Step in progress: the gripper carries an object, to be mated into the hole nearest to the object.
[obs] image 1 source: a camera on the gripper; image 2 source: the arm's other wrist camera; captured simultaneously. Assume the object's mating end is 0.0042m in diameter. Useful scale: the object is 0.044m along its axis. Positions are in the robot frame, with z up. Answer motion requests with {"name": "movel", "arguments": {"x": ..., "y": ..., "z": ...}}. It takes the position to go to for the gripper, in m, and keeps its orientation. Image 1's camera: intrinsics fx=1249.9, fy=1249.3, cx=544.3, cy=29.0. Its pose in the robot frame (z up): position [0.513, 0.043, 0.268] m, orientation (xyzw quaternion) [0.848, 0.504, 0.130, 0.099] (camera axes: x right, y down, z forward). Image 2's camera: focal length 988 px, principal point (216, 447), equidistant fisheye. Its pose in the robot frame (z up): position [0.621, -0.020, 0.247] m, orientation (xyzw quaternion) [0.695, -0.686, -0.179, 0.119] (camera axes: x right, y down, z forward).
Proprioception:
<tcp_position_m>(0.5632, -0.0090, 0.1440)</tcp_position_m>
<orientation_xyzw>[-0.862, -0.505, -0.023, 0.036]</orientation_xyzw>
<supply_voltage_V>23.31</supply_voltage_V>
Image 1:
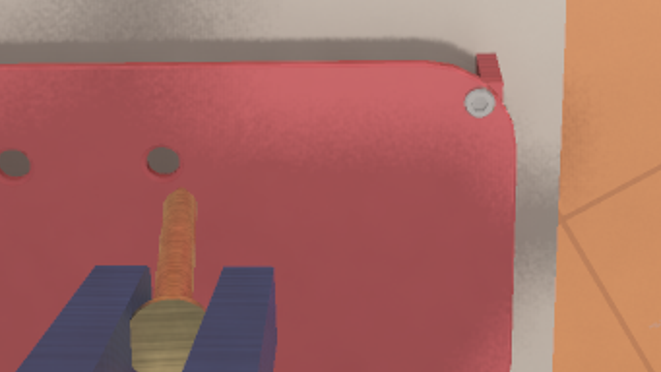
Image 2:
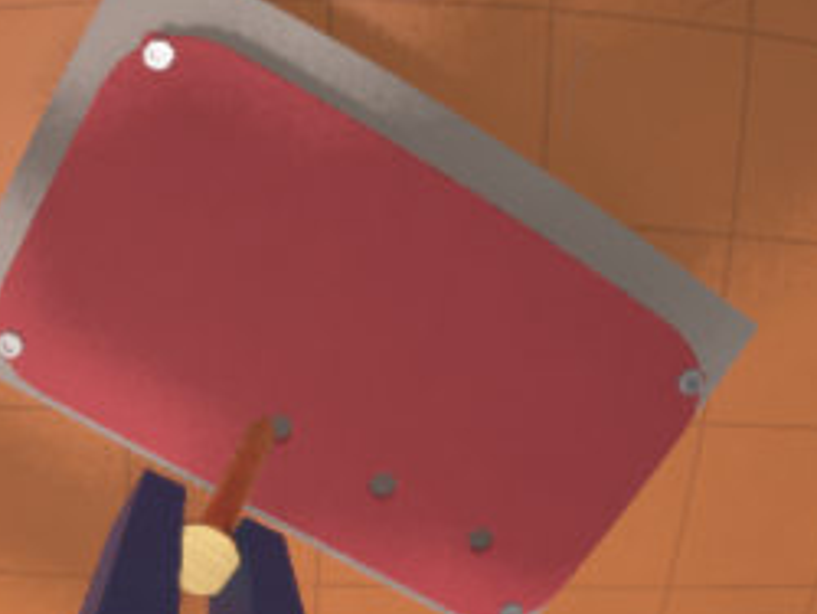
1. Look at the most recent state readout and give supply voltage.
23.31 V

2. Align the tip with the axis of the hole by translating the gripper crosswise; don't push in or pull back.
{"name": "movel", "arguments": {"x": 0.5597, "y": -0.0104, "z": 0.1440}}
